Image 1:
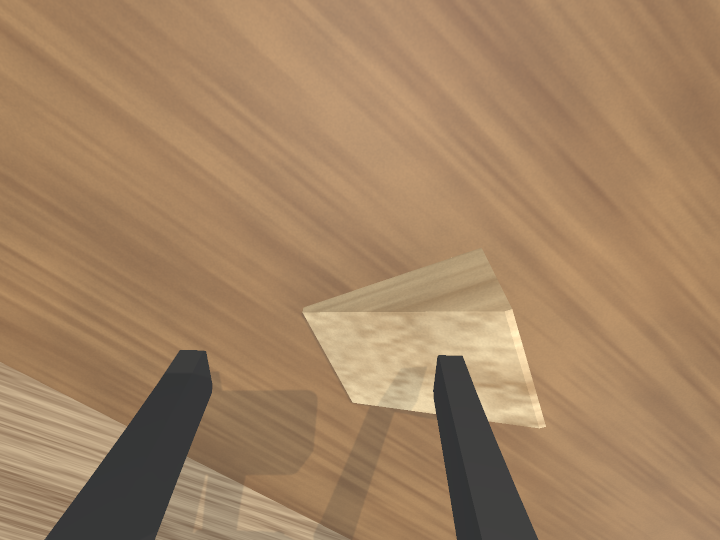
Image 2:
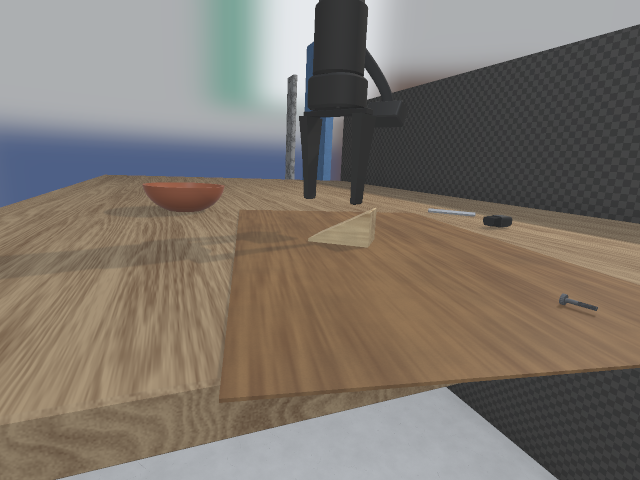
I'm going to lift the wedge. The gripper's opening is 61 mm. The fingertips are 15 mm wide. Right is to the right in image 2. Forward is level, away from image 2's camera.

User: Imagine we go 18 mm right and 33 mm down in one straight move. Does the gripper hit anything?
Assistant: Yes.
